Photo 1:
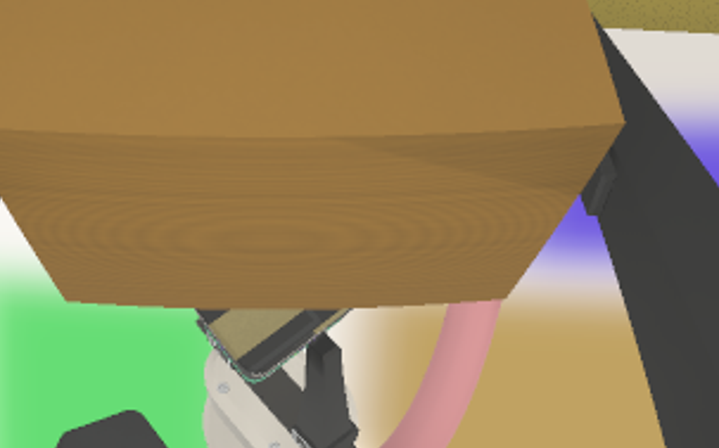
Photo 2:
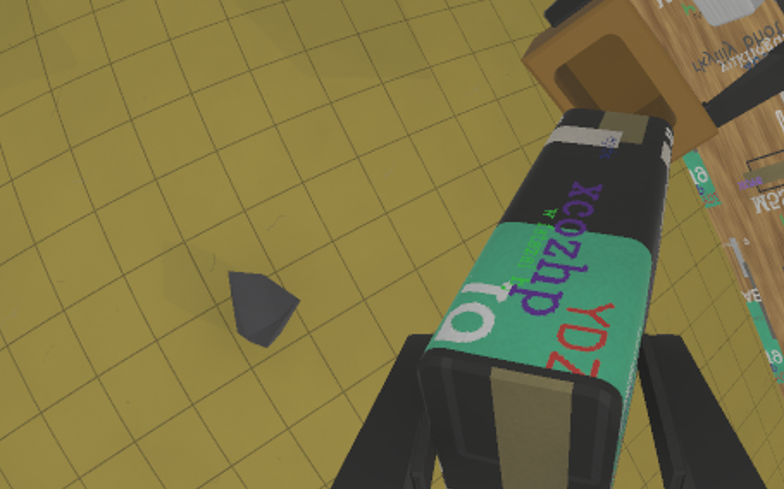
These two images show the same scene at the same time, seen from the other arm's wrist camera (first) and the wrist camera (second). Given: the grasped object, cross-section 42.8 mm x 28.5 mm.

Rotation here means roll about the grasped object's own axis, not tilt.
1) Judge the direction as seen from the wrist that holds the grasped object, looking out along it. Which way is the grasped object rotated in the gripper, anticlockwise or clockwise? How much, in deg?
1° anticlockwise
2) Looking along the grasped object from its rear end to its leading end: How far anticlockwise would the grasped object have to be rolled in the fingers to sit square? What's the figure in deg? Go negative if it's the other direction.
-1
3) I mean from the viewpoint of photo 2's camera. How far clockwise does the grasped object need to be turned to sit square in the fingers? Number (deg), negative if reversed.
1
